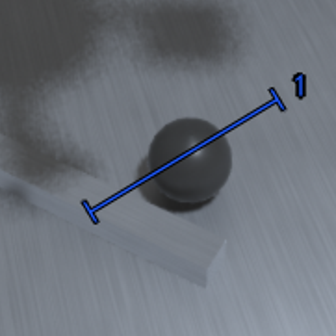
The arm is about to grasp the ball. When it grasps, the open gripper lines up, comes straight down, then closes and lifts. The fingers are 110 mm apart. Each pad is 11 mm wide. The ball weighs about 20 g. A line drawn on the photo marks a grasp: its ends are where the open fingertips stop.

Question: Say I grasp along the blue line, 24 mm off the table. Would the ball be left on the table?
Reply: No
